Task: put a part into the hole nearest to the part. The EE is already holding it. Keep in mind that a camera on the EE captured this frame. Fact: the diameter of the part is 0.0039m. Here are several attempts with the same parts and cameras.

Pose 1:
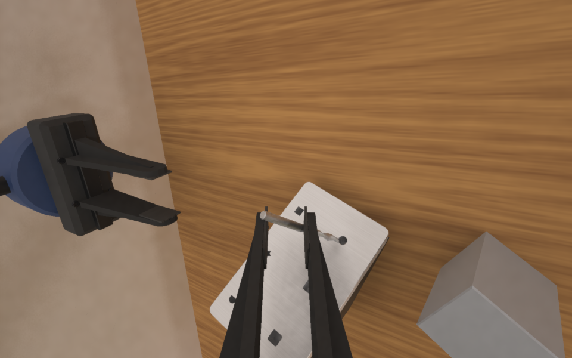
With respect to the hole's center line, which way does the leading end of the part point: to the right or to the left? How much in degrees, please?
34.7 deg right

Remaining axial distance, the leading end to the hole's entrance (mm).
Unclear when looking along the axis: roughly 0 to 12 mm. A look from the side would settle it.

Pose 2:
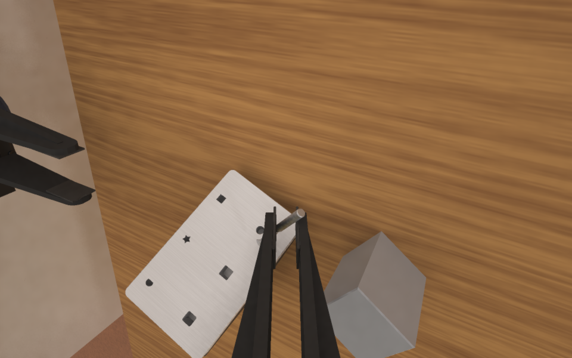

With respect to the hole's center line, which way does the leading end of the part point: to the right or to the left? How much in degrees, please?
24.9 deg left

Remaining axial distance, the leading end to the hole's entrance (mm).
Unclear when looking along the axis: roughly 0 to 14 mm. A look from the side would settle it.

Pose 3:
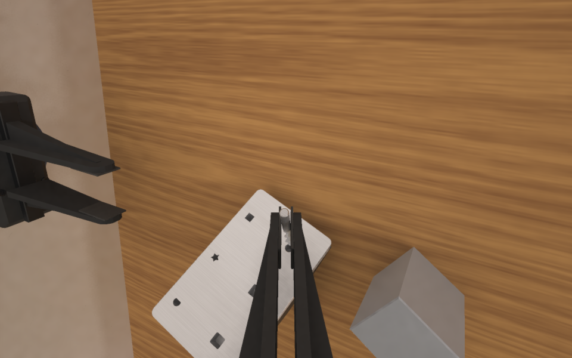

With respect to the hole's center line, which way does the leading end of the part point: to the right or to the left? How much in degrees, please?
1.4 deg right

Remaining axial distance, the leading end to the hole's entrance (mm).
Unclear when looking along the axis: roughly 0 to 13 mm. A look from the side would settle it.
